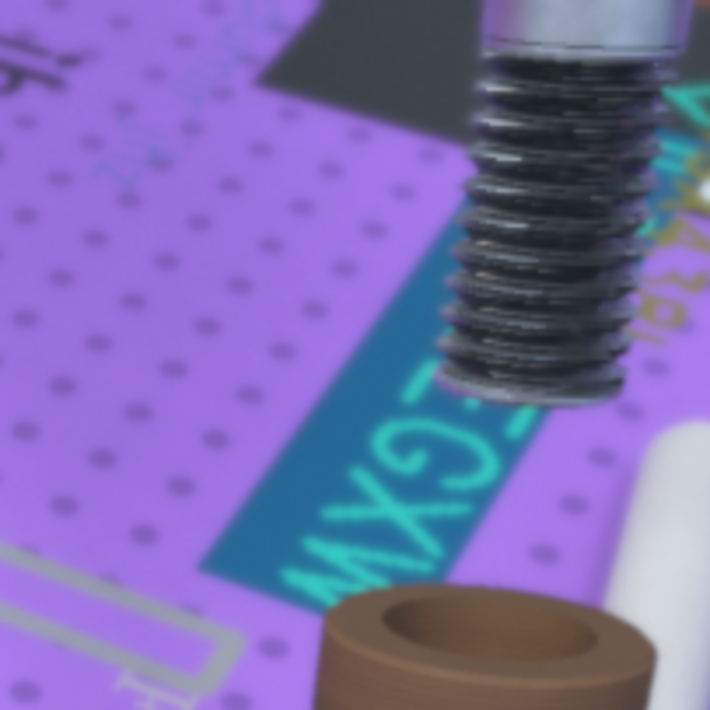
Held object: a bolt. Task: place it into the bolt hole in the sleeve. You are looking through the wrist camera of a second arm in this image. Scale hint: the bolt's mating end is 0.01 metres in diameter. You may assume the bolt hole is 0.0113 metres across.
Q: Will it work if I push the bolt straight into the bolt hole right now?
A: Yes. It's lined up and straight, so guide it straight in.
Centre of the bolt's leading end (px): (526,388)
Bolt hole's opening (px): (488,627)
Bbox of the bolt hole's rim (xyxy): [382, 597, 598, 660]
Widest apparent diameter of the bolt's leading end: 192 px
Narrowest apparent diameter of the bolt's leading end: 38 px
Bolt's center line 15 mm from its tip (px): (573,88)

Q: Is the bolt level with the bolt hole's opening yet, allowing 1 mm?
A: No
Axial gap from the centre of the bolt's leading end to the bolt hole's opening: 13.0 mm
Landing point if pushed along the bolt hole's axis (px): (488,627)
